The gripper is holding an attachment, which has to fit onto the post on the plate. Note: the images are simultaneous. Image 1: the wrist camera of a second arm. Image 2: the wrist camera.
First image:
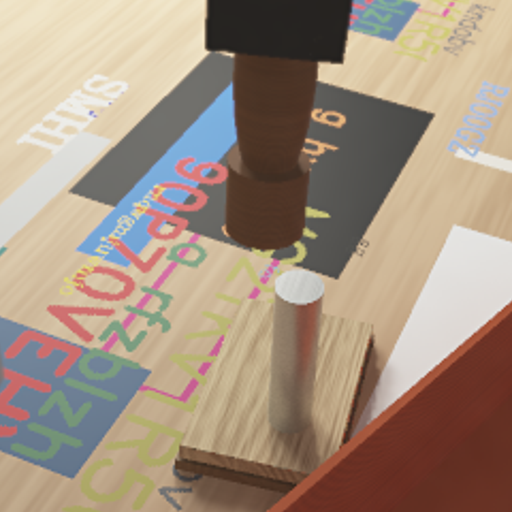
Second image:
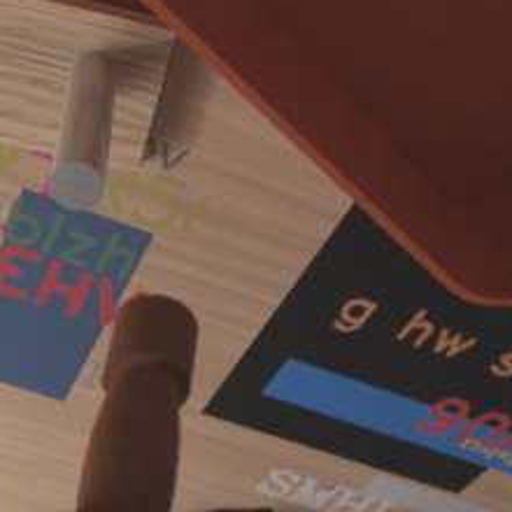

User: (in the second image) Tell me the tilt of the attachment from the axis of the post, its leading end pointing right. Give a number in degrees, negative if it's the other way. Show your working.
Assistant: Leading end at (156, 326)
30 mm back along its center line: (136, 433)
If it were straight, that would be at (151, 436)
The difference has a component of 15.5 px left
At about 5.39 px/mm, that's 15.5 / 5.39 = 2.9 mm
Its tail end leans asin(2.9 / 30) = 6° that way, so its leading end points right
So: 6
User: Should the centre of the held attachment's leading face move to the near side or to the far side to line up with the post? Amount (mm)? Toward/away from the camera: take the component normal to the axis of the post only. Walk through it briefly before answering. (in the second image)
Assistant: The second image: leading end at (156, 326), post at (76, 187)
The first image: leading end at (264, 227), post at (299, 286)
Let g be the gap along the axis, d the offset away from the second image's camera, and s the offset to the right in the second image
s ≈ 20.2 mm
In the second image it looks 25.2 mm out along the axis: 0.57 g + 0.82 d - 0.07 s = 25.2
In the first image it looks 12.4 mm out along the axis: 0.73 g + 0.03 d - 0.68 s = 12.4
Solving: g = 35.5 mm, d = 7.8 mm
So: 7.8 mm to the near side
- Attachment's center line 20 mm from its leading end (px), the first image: (270, 149)
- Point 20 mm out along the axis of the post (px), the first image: (304, 227)
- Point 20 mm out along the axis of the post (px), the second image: (68, 241)
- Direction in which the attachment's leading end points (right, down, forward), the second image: [0.17, -0.71, 0.68]
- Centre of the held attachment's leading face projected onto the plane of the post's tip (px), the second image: (160, 222)
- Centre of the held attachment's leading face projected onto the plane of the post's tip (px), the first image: (259, 339)
